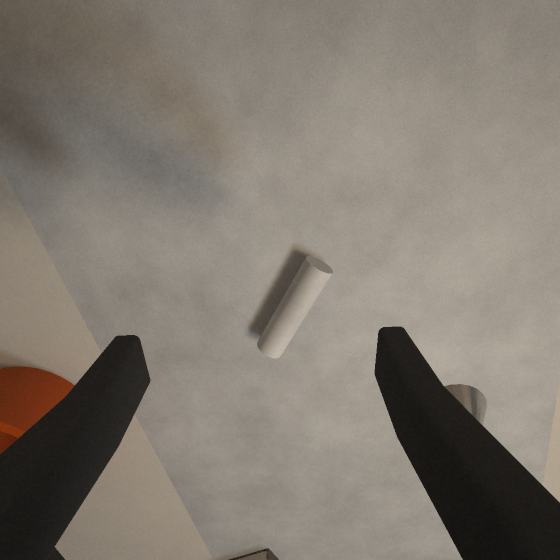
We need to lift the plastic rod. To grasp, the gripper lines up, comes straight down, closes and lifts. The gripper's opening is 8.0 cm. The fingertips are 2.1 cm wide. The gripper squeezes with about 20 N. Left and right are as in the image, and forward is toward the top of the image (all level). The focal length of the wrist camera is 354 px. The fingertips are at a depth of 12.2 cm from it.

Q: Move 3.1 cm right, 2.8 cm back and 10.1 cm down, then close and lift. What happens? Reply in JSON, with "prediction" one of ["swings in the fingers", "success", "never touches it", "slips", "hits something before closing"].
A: {"prediction": "success"}

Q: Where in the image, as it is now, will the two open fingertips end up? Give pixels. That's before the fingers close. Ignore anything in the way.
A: (254, 294) and (380, 290)

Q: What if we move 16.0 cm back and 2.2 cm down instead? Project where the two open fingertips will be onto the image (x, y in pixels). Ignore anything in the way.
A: (202, 549) and (335, 546)

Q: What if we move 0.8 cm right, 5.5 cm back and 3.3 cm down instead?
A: (201, 406) and (362, 401)
